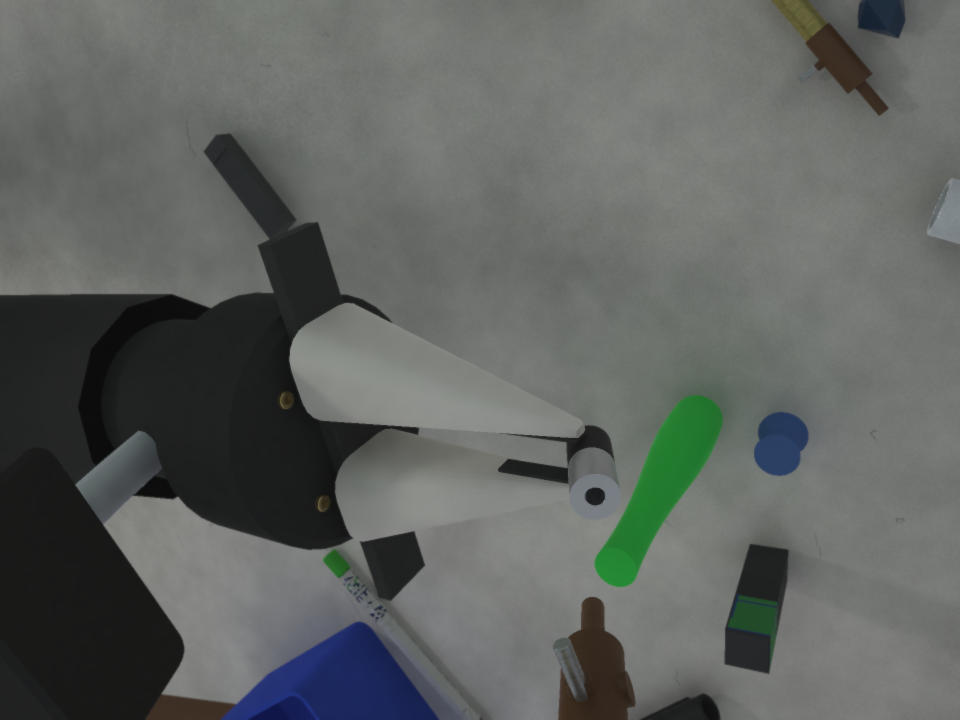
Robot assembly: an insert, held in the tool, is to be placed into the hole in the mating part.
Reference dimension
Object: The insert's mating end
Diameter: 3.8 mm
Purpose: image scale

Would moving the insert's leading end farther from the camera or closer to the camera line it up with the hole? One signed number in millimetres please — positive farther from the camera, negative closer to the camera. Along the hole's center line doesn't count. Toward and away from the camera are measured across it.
0.5
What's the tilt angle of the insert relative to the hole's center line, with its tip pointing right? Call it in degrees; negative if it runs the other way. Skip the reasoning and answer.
3
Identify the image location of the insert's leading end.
(592, 606)
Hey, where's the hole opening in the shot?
(595, 497)
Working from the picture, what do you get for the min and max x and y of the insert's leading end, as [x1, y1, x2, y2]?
[581, 596, 604, 615]
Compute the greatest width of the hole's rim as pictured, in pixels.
20 px
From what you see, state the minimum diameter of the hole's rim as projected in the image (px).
18 px
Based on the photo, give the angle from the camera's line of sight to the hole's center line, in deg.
28 degrees
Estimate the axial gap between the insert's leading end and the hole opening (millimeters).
39.2 mm
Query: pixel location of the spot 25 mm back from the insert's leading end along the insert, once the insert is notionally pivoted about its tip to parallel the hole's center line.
(602, 713)
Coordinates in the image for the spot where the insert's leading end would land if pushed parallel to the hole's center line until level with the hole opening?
(582, 496)
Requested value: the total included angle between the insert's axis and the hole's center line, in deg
3 degrees
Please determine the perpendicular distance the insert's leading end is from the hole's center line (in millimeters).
2.7 mm
